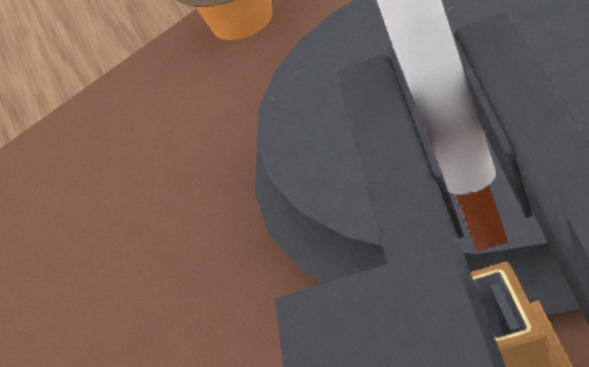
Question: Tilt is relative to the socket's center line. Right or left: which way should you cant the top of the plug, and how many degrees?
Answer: Right, 4 degrees

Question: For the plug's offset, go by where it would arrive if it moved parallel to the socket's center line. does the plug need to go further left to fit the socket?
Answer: yes

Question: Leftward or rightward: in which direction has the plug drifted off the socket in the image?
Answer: Rightward

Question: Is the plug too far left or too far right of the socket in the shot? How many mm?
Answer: Right, 0.7 mm

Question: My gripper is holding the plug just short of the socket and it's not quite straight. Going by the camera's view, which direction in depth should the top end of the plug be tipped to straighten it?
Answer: Toward the camera

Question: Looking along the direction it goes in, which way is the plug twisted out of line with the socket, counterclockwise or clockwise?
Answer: It's twisted 3° clockwise out of line.

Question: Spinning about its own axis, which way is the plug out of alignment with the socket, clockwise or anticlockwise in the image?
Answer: It's out clockwise.

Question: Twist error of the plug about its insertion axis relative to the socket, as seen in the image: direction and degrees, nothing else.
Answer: clockwise 3°

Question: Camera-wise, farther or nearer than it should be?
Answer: Nearer

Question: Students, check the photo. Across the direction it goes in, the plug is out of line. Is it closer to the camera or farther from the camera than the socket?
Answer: Closer
